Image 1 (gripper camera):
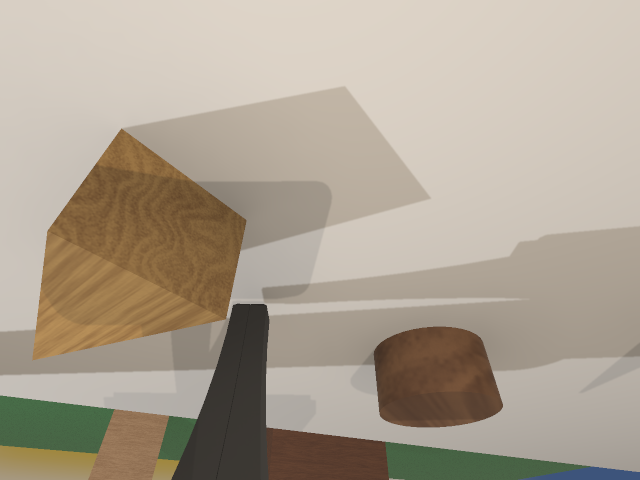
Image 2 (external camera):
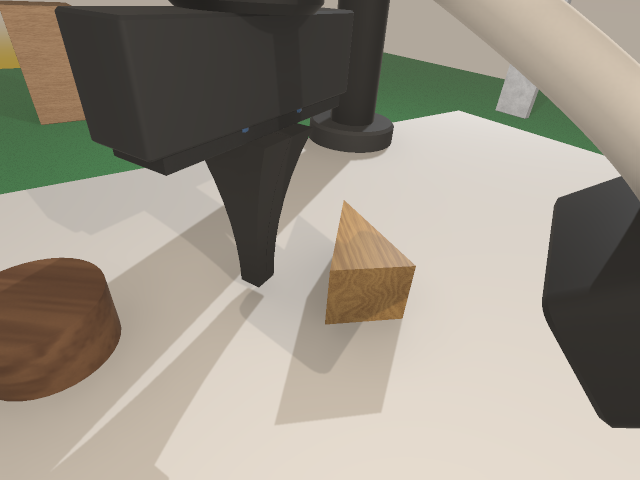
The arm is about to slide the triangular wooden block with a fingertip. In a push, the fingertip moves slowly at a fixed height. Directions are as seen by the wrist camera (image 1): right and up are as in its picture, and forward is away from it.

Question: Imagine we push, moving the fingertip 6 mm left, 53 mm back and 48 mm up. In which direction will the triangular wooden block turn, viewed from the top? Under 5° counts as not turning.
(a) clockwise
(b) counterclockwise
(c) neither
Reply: b

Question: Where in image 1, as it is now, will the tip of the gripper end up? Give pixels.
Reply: (180, 150)

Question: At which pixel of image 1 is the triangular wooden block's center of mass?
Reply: (127, 259)

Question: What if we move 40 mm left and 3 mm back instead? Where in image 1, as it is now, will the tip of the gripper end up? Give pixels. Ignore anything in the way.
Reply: (143, 311)

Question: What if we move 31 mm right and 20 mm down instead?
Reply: (332, 361)

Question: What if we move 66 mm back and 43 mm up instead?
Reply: (187, 160)

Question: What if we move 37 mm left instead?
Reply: (154, 310)

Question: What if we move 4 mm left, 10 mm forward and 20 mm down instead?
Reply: (248, 353)
